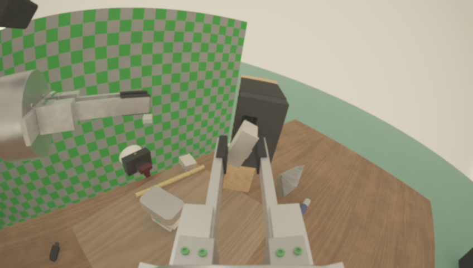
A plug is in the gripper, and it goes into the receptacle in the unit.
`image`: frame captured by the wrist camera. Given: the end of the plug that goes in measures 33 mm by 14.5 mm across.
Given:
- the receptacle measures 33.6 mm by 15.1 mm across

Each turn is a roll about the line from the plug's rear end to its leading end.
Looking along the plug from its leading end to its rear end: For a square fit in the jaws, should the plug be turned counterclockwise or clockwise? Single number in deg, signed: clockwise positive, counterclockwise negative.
28.2
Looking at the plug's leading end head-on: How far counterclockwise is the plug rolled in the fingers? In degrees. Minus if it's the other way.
28.2
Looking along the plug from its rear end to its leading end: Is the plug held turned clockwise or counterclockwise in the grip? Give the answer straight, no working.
clockwise
